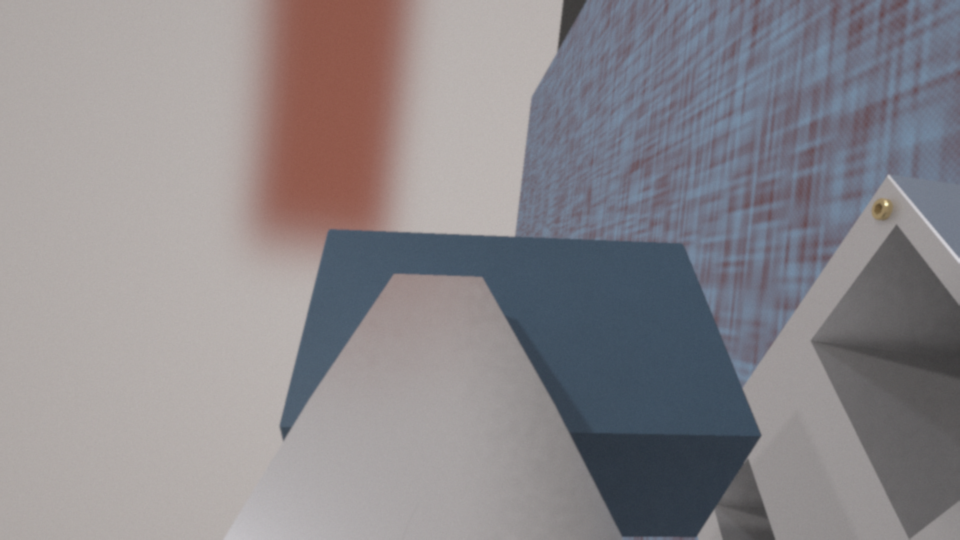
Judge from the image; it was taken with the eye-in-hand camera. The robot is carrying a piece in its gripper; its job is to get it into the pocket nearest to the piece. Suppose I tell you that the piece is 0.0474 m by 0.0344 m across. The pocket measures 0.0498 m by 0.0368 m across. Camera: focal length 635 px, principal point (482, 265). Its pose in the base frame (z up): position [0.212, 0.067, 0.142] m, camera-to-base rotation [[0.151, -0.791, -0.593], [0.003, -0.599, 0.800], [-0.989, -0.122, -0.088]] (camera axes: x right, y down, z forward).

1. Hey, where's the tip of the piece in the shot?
(691, 383)
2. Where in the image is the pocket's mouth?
(902, 373)
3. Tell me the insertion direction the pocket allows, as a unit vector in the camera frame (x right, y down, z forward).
[0.99, 0.12, 0.09]
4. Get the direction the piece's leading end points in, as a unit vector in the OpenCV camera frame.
[1.00, 0.04, 0.07]
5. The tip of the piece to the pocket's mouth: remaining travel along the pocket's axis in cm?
4.0 cm
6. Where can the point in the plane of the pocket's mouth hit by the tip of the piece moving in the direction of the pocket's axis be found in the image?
(874, 403)
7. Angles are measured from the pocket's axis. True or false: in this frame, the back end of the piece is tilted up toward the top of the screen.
False
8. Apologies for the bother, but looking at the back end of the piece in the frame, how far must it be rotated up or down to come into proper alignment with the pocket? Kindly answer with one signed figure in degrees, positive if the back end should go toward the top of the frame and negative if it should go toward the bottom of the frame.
+5°
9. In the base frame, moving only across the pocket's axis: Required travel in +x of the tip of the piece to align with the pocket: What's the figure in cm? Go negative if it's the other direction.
+1.0
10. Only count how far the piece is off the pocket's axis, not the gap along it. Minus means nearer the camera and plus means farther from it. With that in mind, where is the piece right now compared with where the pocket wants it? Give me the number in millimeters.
+7 mm
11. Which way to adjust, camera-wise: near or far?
Near.
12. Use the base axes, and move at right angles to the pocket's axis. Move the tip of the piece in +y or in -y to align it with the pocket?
-y
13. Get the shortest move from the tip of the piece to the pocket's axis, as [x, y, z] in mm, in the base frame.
[9.9, -0.8, 0.0]
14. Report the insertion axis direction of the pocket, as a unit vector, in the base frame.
[0.00, 0.00, -1.00]
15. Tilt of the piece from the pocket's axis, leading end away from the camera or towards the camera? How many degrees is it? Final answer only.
Towards, 2 deg
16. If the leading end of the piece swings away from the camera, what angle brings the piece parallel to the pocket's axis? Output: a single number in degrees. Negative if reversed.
+2
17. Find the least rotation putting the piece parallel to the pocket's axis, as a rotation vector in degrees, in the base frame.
[-2, 5, 0]
